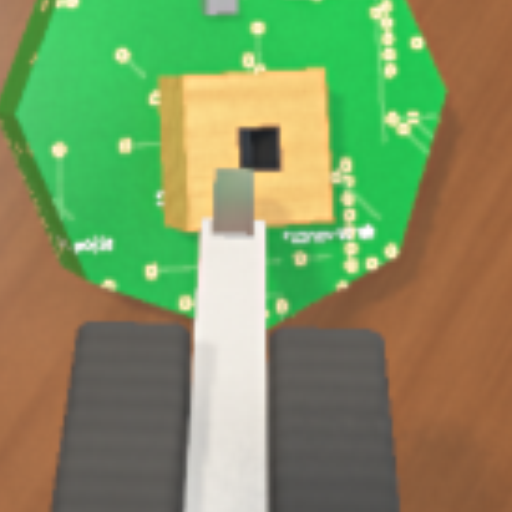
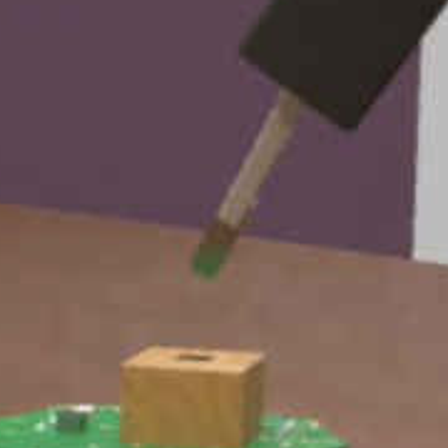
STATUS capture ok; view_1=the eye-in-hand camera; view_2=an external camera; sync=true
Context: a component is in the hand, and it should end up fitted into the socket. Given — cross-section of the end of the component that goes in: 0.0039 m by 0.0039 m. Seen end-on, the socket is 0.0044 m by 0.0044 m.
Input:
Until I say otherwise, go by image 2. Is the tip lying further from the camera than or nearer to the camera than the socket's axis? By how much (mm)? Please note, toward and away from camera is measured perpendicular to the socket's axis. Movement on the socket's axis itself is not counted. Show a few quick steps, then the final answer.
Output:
Image 2: tip at (201, 274), socket at (195, 357)
Image 1: tip at (234, 177), socket at (259, 149)
Let g be the gap along the axis, d the offset away from image 2's camera, and s the offset to the right in image 2
s ≈ 0.6 mm
In image 2 it looks 11.0 mm out along the axis: 0.99 g + 0.14 d = 11.0
In image 1 it looks -2.2 mm out along the axis: 0.31 g + 0.89 d + 0.34 s = -2.2
Solving: g = 12.1 mm, d = -6.9 mm
Final answer: Nearer, 6.9 mm
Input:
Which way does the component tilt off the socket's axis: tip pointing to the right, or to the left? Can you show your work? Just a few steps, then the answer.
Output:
Tip at (201, 274)
20 mm back along its center line: (266, 152)
If it were straight, that would be at (206, 122)
The difference has a component of 60.1 px to the right
At about 7.74 px/mm, that's 60.1 / 7.74 = 7.8 mm
Its tail end leans asin(7.8 / 20) = 23° that way, so its tip points to the left
Final answer: Left
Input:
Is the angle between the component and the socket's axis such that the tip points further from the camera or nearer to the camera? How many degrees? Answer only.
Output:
Further, 25°
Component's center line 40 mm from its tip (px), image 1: (226, 461)
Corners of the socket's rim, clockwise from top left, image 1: (239, 129), (278, 127), (280, 169), (241, 171)
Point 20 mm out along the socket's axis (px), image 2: (199, 210)
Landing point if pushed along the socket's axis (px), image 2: (199, 365)
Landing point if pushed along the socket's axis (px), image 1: (200, 171)
